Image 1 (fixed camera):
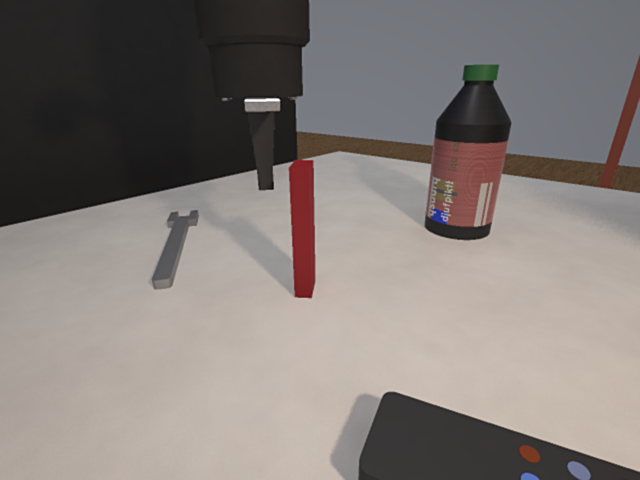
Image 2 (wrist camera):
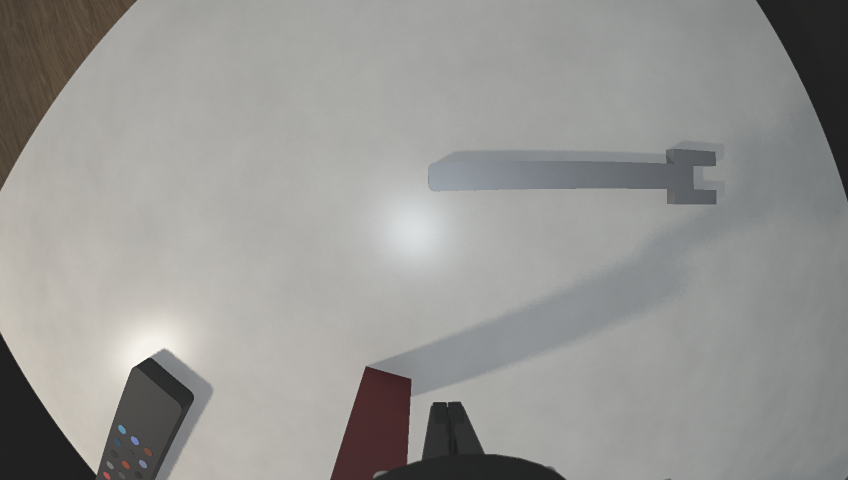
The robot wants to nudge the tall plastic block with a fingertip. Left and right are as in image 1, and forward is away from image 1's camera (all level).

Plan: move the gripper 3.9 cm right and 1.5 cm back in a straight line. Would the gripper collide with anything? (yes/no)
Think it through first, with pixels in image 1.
Path of the gripper's tip: [266, 188] to [317, 194]
Height above the table: 7.5 cm to 7.5 cm
After 1.8 cm, a finger hits the tall plastic block at [295, 160].
Answer: yes
